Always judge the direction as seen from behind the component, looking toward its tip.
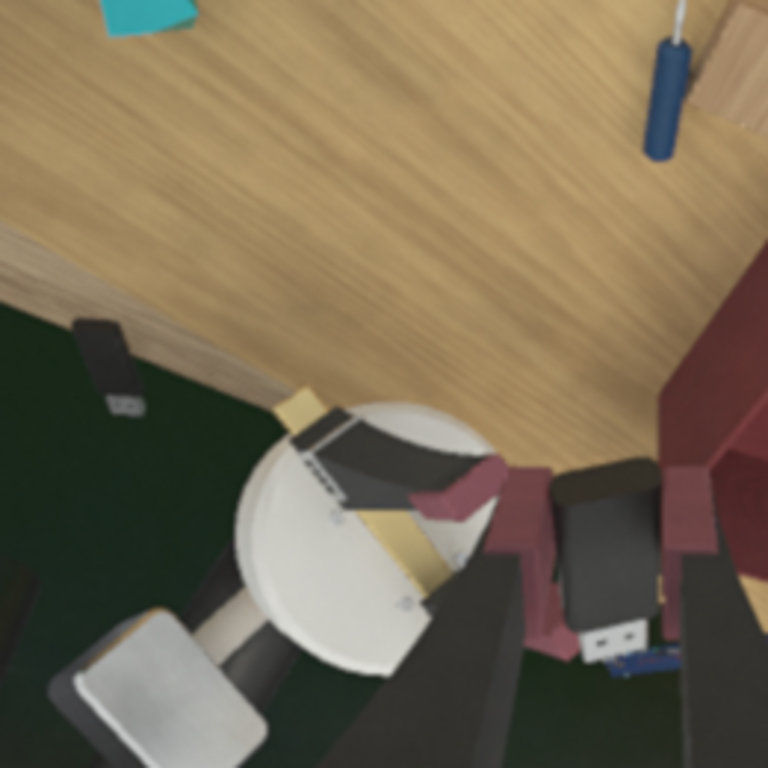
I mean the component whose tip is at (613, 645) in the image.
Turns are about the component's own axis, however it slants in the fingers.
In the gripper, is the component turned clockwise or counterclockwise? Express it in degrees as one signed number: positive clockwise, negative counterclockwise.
-16
